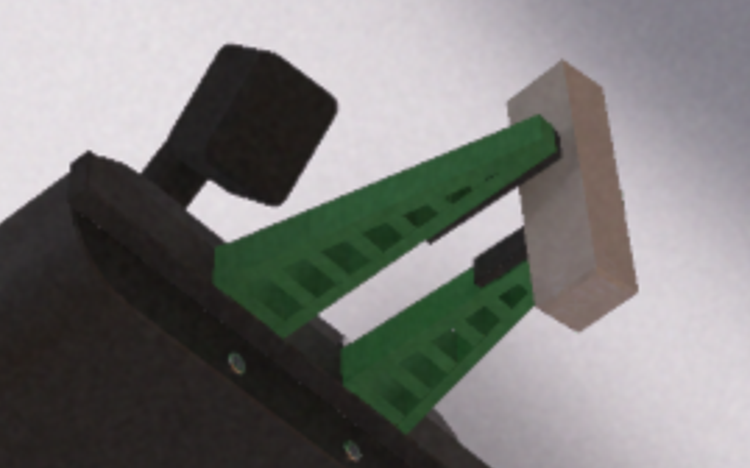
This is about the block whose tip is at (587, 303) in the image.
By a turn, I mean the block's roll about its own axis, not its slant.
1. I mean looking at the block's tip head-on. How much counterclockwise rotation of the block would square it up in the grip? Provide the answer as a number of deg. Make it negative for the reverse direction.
-5.1

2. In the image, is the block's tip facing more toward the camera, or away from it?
Toward
